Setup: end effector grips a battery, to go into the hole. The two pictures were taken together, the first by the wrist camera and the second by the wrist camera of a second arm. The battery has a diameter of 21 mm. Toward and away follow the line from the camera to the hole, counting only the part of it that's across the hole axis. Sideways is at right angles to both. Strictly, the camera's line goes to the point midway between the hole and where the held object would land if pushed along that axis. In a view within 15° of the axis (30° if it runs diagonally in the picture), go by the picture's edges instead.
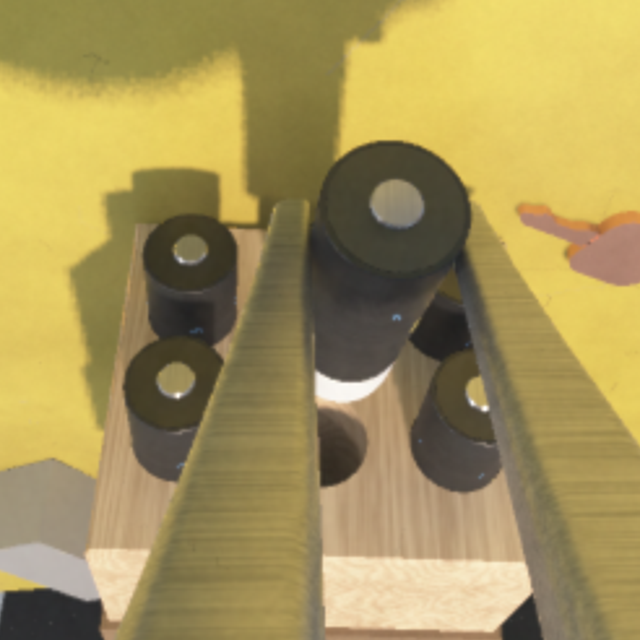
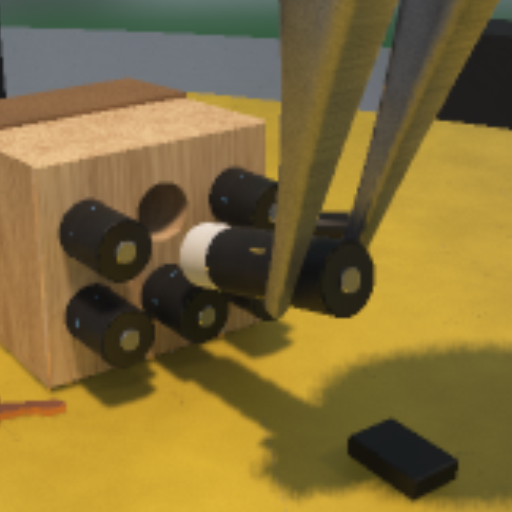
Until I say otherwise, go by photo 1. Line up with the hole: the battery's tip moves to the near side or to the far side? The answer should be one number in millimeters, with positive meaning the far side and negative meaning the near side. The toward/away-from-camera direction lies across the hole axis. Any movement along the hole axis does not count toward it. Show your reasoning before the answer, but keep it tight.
Photo 1: tip at (340, 350), hole at (319, 439)
Photo 2: tip at (206, 254), hole at (162, 211)
Let g be the gap along the axis, d the offset away from photo 1's camera, and s the offset to the right in photo 1
s ≈ 0.2 mm
In photo 1 it looks 17.8 mm out along the axis: 0.39 g + 0.92 d = 17.8
In photo 2 it looks 19.0 mm out along the axis: 0.59 g + 0.29 d - 0.75 s = 19.0
Solving: g = 29.0 mm, d = 7.1 mm
Answer: -7.1

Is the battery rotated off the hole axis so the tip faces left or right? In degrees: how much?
Left, 3°

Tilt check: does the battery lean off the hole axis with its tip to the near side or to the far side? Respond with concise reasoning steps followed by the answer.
If it were straight, the battery would be seen about 28° from end-on
It's seen about 17° from end-on
Its rear end leans 28 - 17 = 11° to the near side, so its tip points to the far side
Answer: Far side

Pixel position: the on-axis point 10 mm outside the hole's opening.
(323, 420)

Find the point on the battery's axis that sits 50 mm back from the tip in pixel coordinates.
(375, 260)

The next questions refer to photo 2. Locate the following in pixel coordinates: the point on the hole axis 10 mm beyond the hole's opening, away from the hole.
(178, 218)

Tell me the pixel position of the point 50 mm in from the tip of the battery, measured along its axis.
(301, 271)

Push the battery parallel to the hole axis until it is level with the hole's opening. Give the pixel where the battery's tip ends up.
(159, 231)

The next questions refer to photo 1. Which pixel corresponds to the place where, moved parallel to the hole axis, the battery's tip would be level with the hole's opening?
(327, 410)
